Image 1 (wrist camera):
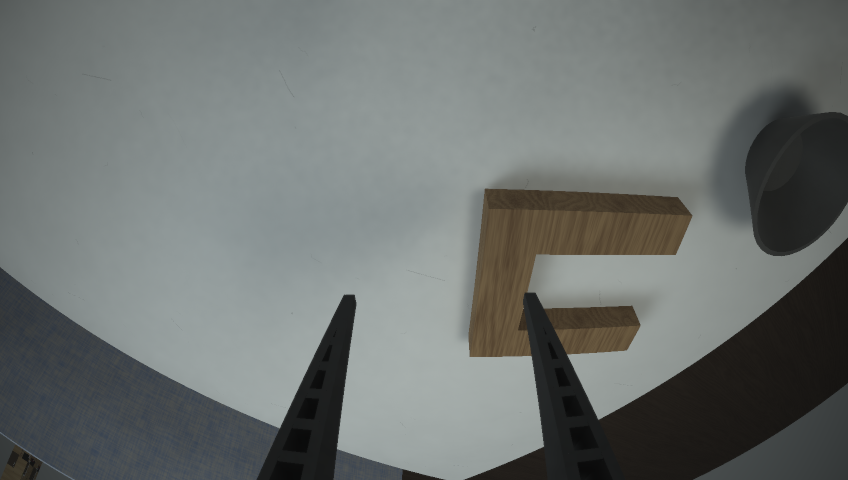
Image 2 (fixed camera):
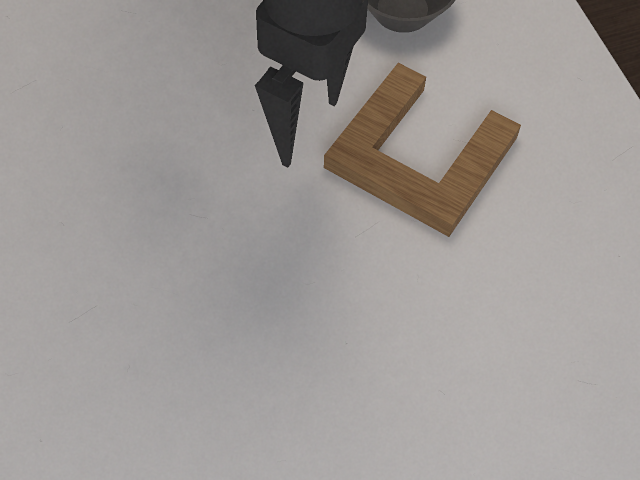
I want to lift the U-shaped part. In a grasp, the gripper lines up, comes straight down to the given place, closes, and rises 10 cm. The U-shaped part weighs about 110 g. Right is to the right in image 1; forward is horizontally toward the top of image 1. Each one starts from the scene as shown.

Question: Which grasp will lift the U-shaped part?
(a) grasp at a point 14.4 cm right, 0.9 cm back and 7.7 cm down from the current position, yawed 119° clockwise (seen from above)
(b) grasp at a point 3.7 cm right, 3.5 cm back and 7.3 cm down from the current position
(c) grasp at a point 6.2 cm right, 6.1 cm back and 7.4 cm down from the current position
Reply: (b)

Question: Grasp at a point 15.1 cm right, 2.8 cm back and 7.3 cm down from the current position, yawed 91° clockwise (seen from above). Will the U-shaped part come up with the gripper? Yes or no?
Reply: No

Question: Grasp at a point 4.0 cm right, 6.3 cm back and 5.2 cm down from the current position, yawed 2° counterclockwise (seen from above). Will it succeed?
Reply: No.

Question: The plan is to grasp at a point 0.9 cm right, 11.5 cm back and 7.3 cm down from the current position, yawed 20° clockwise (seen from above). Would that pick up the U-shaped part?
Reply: No

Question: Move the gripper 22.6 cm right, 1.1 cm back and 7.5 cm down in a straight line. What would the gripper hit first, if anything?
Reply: The bowl

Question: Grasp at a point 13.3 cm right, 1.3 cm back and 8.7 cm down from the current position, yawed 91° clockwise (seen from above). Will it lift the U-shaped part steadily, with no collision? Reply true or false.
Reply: false
